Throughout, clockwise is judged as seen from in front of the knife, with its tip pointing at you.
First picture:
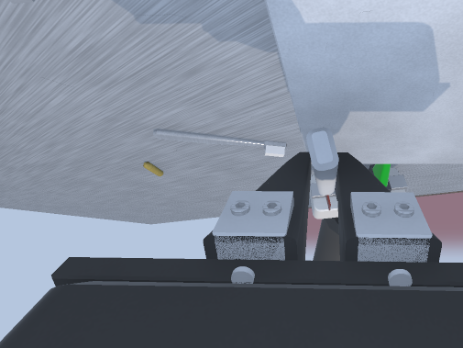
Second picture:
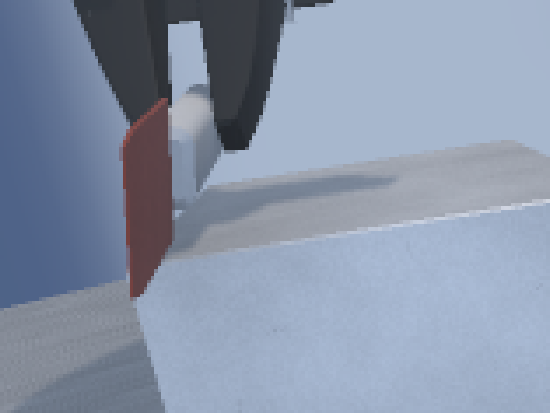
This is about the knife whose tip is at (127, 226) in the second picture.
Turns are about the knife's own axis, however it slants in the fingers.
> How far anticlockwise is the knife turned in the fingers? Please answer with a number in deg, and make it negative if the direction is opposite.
-13.7
